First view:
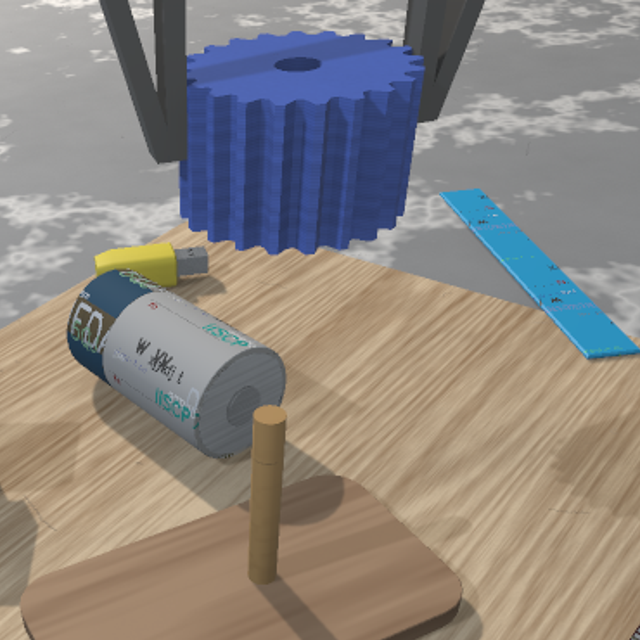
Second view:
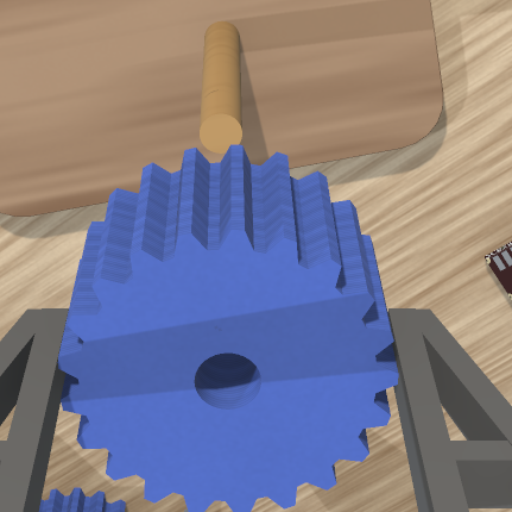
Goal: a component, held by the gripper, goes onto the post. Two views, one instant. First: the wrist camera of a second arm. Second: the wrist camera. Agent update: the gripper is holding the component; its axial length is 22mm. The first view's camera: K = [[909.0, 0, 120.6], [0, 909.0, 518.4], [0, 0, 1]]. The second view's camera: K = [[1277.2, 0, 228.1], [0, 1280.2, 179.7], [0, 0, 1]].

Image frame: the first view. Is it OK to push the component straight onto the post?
No. Move the component 1.6 mm left and 0.9 mm away from the camera. Then slide it straight on.

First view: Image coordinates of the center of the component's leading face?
(290, 205)

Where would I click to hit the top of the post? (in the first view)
(270, 414)

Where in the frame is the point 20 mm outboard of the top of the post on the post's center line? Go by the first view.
(274, 326)

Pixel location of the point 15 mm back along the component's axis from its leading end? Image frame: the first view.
(295, 111)

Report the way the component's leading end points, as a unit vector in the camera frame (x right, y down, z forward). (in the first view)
[0.07, 0.74, 0.67]

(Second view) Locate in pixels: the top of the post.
(220, 133)

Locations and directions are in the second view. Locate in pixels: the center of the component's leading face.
(227, 281)

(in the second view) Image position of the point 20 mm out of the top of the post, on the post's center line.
(220, 189)

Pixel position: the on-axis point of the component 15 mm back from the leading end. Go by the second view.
(227, 347)

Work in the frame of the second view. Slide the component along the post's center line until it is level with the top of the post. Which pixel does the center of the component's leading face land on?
(228, 142)

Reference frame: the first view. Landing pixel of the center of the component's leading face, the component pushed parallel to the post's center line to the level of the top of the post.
(277, 417)

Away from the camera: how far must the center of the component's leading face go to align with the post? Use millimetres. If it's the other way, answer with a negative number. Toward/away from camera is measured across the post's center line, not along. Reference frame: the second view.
-1.4

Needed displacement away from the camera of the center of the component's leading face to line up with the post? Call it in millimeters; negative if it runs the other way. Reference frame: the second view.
-1.4
